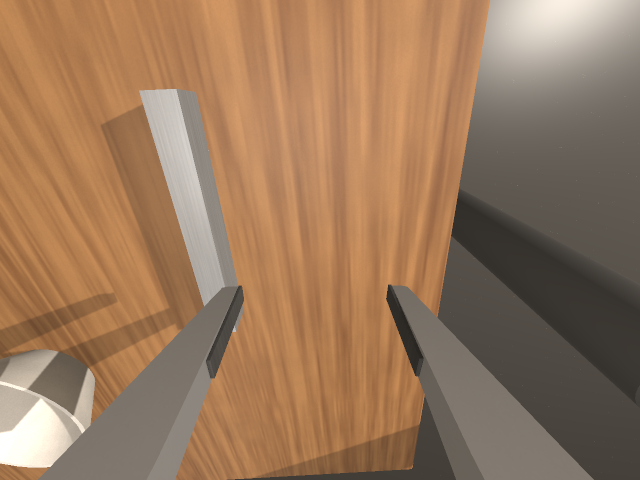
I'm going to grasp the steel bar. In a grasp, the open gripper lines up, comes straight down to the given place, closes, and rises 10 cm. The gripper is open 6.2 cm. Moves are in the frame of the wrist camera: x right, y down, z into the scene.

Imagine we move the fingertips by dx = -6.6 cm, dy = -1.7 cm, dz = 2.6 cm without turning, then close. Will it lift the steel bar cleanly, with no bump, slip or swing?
No.

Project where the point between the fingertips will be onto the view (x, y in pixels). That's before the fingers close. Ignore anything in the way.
(193, 250)
